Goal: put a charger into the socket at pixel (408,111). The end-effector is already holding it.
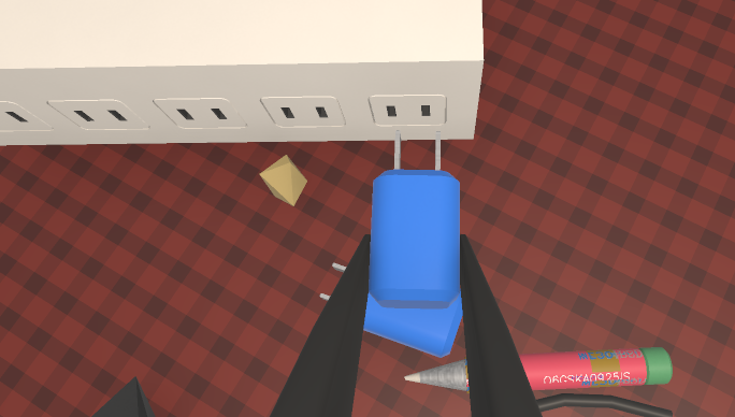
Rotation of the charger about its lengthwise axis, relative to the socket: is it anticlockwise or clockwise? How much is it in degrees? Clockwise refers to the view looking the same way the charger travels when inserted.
2° clockwise

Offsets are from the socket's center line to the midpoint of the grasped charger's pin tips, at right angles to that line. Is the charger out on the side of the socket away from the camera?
No

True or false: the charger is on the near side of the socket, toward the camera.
True

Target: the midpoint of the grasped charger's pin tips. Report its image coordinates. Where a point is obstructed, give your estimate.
(418, 134)

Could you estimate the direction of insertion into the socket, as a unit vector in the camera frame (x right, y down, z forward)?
[0.00, -0.96, 0.27]

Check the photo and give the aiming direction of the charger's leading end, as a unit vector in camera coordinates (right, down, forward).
[0.02, -0.97, 0.23]

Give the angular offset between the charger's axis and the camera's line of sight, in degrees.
65

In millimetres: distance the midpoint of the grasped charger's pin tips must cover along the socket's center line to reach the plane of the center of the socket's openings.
21 mm

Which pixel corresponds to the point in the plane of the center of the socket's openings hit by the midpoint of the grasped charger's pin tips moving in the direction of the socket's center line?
(418, 77)
